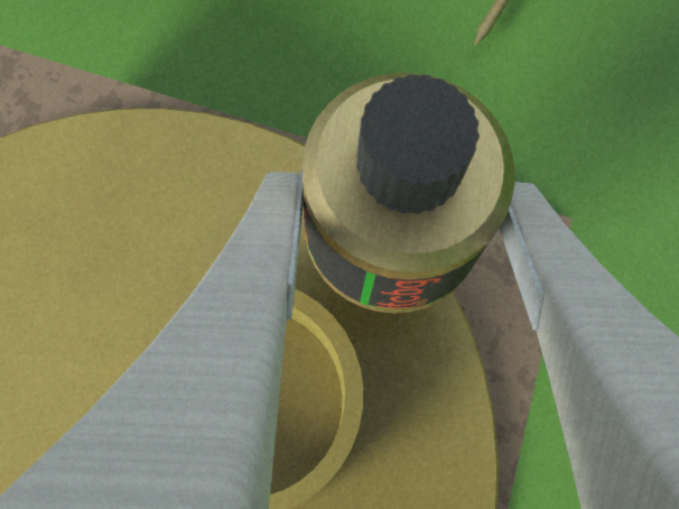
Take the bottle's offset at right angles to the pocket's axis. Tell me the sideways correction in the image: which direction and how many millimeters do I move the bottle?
Left, 24.0 mm
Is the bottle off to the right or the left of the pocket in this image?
The right
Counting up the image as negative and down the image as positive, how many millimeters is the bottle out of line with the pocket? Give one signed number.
-27.0 mm
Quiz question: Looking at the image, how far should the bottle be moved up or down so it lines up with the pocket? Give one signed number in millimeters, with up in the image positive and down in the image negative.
-27.0 mm
